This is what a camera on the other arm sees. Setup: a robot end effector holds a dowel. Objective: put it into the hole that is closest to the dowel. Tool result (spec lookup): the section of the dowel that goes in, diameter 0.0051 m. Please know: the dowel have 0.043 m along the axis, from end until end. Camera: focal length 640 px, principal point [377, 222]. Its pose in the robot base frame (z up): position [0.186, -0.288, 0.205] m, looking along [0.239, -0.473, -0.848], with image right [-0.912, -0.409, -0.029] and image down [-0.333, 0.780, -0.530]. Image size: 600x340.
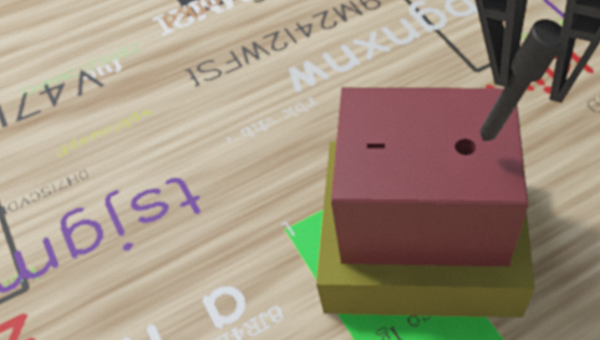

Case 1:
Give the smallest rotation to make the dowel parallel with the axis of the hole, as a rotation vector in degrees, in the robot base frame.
[2, 14, 0]

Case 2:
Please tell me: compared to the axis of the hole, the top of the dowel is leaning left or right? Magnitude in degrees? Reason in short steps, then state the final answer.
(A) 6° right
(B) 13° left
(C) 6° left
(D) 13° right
Lower end at [485, 138]
30 mm back along its center line: [526, 69]
If it were straight, that would be at [499, 56]
The difference has a component of 28.9 px right
At about 4.32 px/mm, that's 28.9 / 4.32 = 6.7 mm
Its top leans asin(6.7 / 30) = 13° that way, so its lower end points left
Answer: D

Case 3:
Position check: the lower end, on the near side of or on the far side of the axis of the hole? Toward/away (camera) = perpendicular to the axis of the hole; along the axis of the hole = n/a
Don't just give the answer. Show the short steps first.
Lower end at [485, 138], hole at [465, 146]
Gap along the axis ≈ 7.5 mm
Pushed straight in, it lands at [482, 155]
Its miss has a component of 6.0 px to the near side
Scale that way ≈ 2.74 px/mm
Offset = 6.0 / 2.74 = 2.2 mm
Answer: near side

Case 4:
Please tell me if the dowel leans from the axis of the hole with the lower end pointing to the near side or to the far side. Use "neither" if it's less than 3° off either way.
far side

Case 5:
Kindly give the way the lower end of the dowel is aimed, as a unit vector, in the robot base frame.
[0.23, -0.03, -0.97]

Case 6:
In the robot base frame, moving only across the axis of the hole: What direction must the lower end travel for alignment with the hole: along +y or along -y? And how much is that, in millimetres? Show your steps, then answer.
Move right ≈ -5.1 mm, along [-0.98, -0.22, 0.00]
Move to the far side ≈ 2.2 mm, along [0.22, -0.98, 0.00]
y: -5.1 × -0.22 + 2.2 × -0.98 = -1.0 mm
Answer: -y, 1.0 mm

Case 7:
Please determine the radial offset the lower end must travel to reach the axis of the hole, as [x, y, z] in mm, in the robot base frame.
[5.4, -1.0, 0.0]
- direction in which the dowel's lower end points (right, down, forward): [-0.17, 0.42, 0.89]
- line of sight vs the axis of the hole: 39°
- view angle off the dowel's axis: 38°
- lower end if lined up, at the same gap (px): [467, 129]
